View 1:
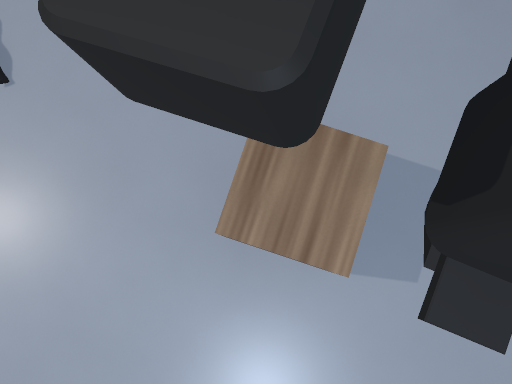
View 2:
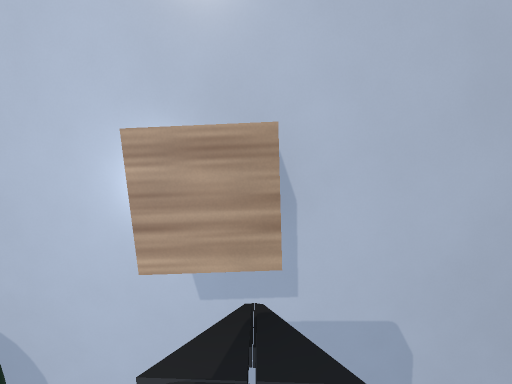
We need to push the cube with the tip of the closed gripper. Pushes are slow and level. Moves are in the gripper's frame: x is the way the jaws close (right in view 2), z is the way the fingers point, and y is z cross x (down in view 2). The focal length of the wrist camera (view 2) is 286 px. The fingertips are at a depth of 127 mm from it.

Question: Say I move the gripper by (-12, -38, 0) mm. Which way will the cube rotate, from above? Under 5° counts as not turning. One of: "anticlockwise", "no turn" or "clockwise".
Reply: no turn

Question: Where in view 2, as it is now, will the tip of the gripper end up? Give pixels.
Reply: (226, 228)

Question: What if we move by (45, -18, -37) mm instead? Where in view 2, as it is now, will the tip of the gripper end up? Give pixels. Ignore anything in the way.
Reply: (401, 335)

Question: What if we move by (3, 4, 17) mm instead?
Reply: (259, 298)

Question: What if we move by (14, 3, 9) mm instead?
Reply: (282, 305)
